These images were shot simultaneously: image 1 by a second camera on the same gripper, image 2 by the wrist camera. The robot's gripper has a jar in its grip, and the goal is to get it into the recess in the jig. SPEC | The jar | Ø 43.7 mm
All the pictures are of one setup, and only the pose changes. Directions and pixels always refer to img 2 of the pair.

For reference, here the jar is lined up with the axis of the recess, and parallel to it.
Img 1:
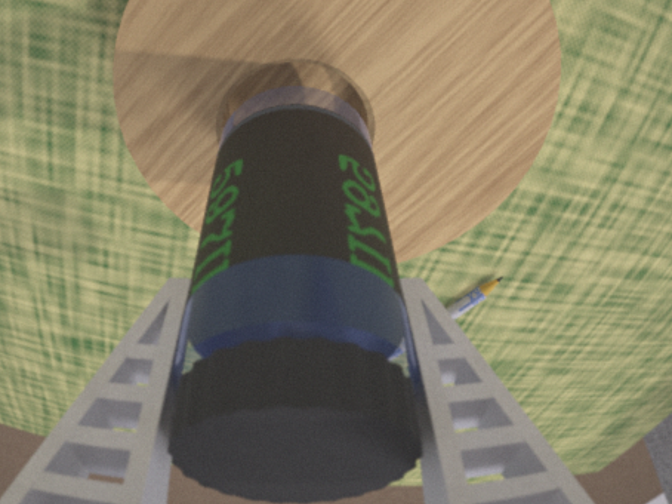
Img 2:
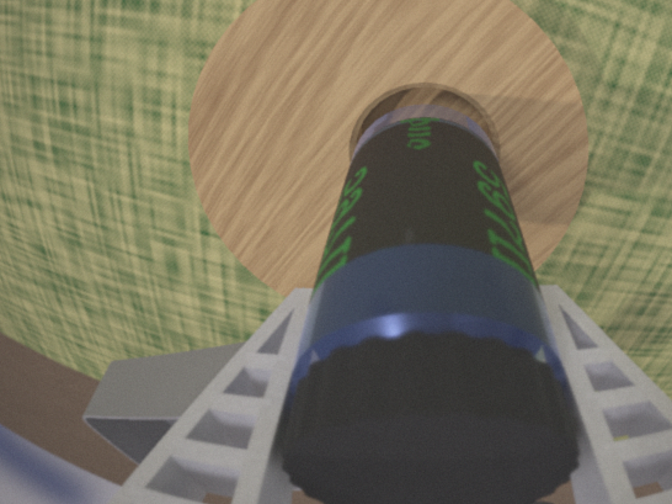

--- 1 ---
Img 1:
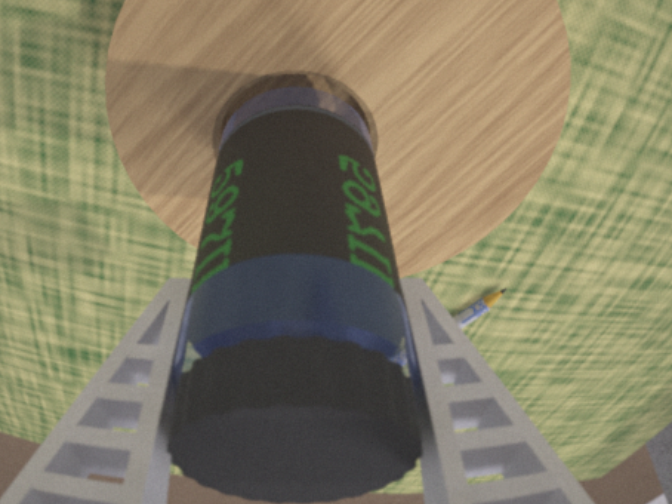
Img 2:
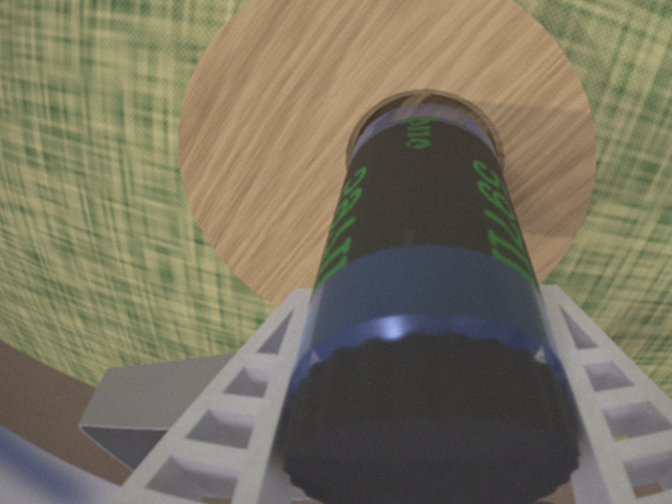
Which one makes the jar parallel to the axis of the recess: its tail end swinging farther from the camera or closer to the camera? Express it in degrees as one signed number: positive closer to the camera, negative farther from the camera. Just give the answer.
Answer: 0

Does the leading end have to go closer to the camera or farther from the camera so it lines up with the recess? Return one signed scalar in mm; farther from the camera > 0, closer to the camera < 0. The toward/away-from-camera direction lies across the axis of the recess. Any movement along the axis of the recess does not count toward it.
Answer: 0.0

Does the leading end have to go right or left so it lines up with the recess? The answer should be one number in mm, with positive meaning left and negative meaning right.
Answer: -0.2
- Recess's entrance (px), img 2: (425, 166)
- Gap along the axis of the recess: 2.7 mm

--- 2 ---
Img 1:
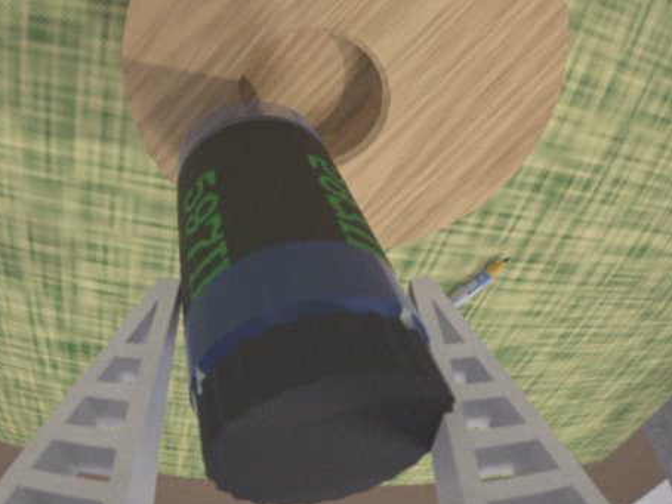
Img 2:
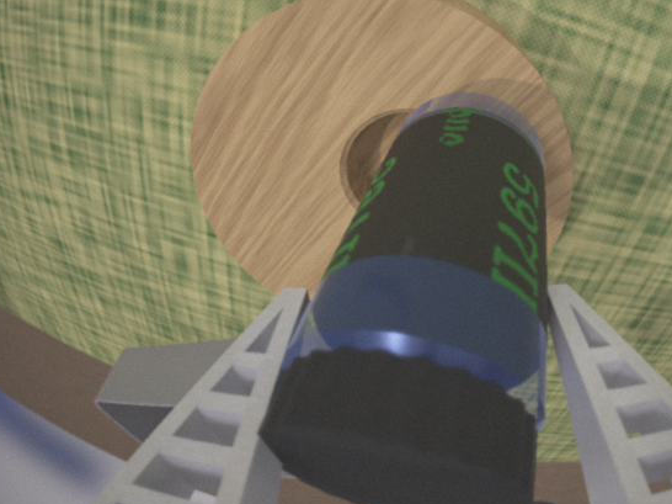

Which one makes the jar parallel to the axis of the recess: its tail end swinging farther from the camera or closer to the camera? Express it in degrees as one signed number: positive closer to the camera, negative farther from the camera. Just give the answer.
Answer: 4

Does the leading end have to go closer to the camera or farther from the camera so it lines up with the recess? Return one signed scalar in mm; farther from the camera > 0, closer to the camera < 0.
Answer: 14.5

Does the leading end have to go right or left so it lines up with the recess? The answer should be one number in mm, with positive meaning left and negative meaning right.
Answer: 17.8
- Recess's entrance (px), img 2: (411, 177)
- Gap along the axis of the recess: 12.1 mm

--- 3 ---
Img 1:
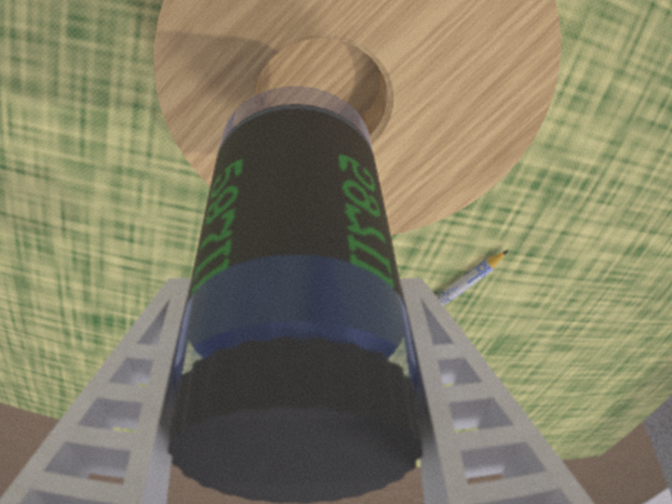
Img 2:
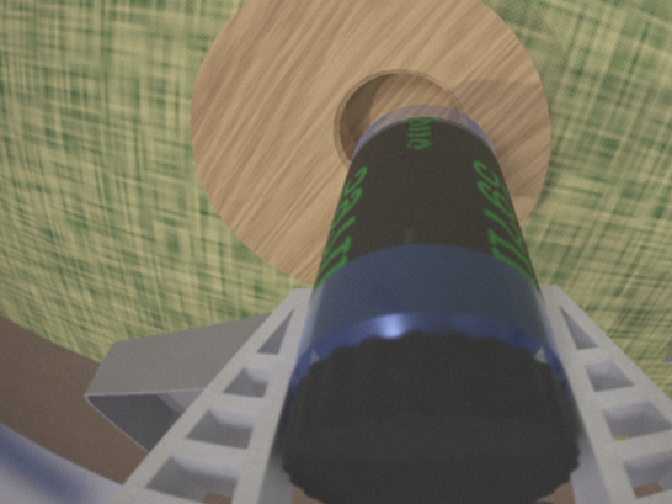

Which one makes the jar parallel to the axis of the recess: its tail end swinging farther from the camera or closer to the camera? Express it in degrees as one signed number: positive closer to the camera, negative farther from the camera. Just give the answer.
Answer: 0

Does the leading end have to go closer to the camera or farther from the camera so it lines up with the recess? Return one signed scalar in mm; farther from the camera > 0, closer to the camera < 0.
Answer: 1.0

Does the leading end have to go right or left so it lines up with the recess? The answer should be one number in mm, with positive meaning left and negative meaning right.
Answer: 8.6
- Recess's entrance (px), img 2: (400, 135)
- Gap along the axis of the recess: 28.1 mm

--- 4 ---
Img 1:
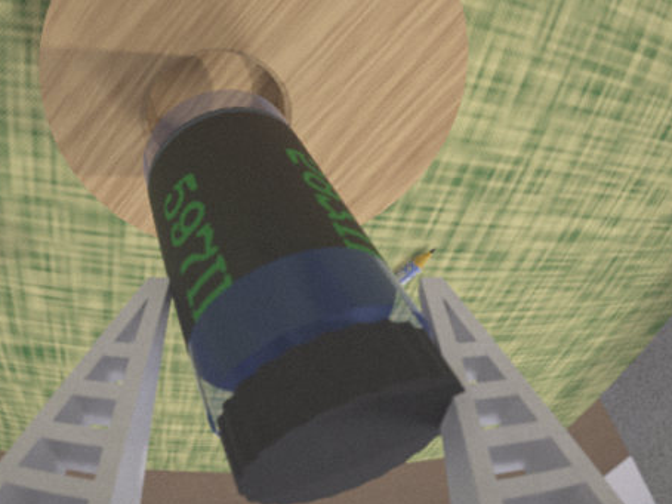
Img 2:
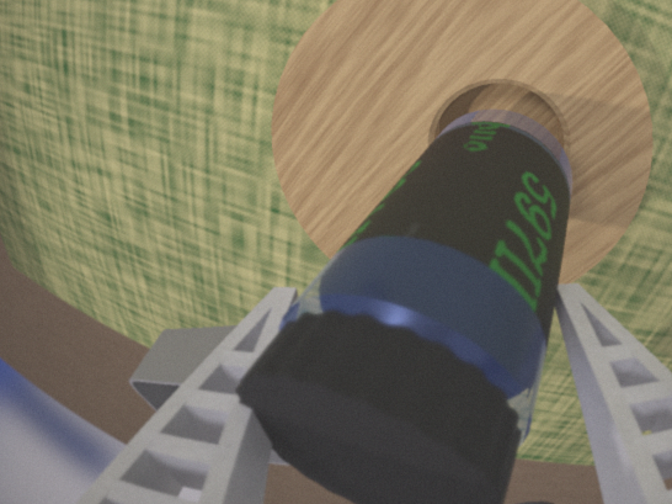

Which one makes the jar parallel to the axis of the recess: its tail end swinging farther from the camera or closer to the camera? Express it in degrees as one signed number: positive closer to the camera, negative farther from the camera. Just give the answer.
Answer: -1

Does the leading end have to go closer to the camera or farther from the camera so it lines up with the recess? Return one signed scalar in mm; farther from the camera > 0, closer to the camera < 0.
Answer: 0.1

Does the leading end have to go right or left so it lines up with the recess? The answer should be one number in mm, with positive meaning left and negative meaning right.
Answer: 0.0
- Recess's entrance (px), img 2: (499, 148)
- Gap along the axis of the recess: 20.7 mm

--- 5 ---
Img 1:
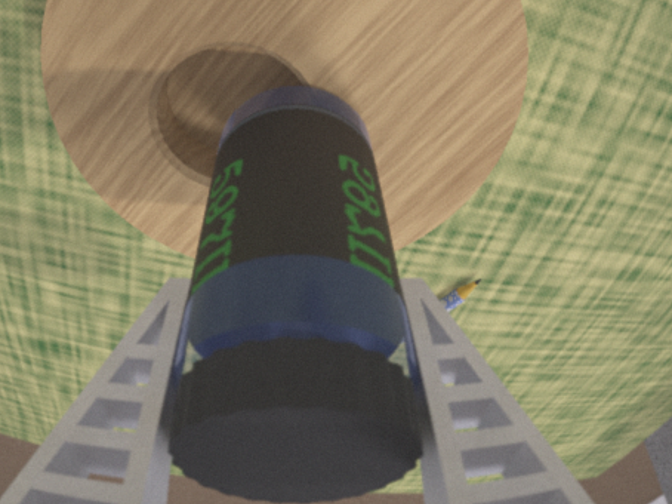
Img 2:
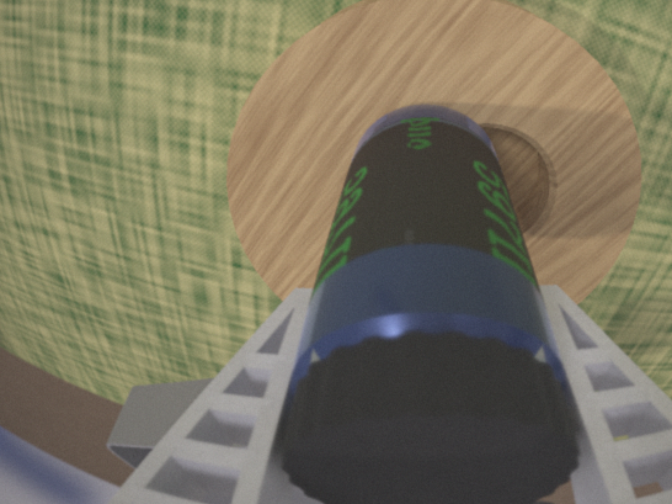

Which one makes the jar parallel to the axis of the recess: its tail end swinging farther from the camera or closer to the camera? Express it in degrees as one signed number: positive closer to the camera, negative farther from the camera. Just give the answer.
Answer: 0

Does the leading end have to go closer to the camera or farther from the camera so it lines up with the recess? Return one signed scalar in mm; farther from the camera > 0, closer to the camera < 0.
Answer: 11.4

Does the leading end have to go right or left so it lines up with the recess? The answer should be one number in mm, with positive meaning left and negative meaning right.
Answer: -16.2
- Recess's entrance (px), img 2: (481, 196)
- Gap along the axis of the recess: 0.2 mm
